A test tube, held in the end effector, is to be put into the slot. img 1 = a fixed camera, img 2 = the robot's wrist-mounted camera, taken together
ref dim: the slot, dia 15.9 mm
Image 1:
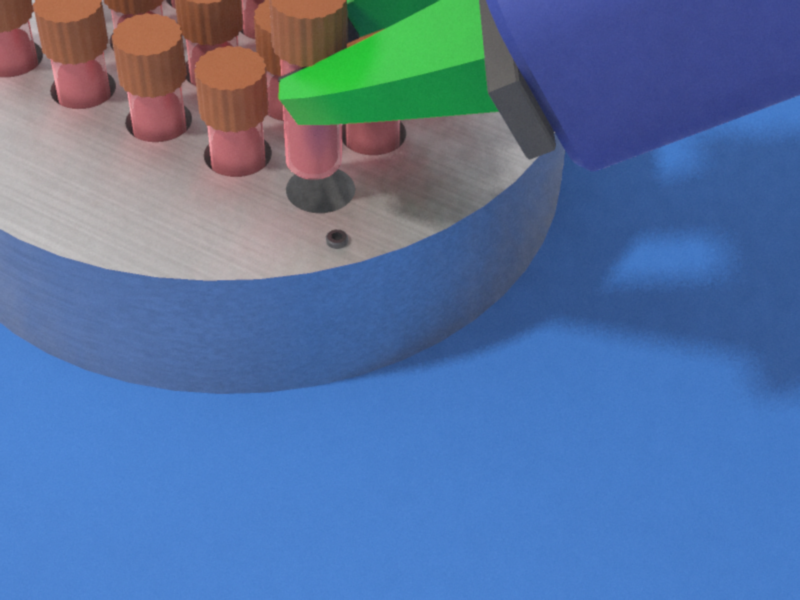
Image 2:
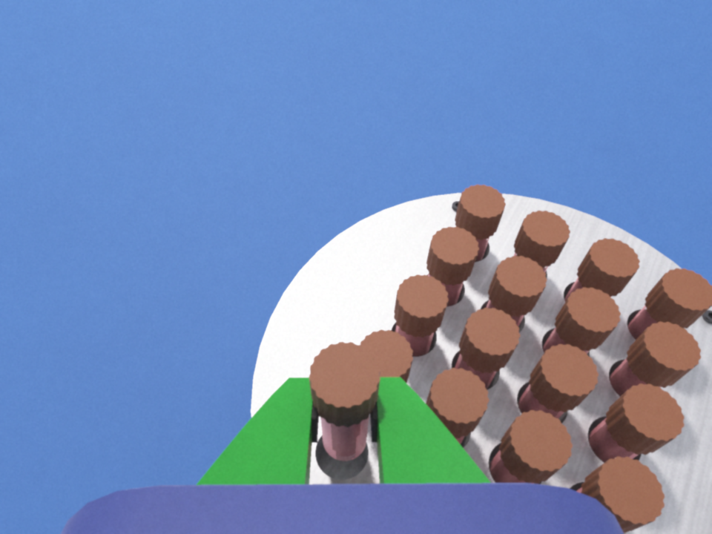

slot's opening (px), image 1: (320, 189)
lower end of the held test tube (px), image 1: (314, 162)
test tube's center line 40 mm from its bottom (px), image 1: (308, 15)
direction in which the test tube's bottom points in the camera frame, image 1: [-0.02, 0.68, 0.73]
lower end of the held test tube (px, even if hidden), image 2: (344, 439)
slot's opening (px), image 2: (341, 452)
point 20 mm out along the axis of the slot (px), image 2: (341, 429)
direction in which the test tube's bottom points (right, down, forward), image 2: [-0.02, 0.59, 0.81]
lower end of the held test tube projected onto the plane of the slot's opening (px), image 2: (344, 447)
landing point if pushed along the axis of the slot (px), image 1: (315, 186)
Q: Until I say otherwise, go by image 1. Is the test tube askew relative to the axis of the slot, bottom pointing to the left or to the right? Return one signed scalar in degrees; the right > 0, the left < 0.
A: 0
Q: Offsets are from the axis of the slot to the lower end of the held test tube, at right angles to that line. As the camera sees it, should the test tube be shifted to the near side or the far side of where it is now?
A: the near side
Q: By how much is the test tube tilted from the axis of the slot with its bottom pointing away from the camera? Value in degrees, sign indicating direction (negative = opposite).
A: 0
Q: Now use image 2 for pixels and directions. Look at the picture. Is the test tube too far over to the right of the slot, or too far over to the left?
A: right
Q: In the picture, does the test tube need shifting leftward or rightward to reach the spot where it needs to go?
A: It needs shifting leftward.
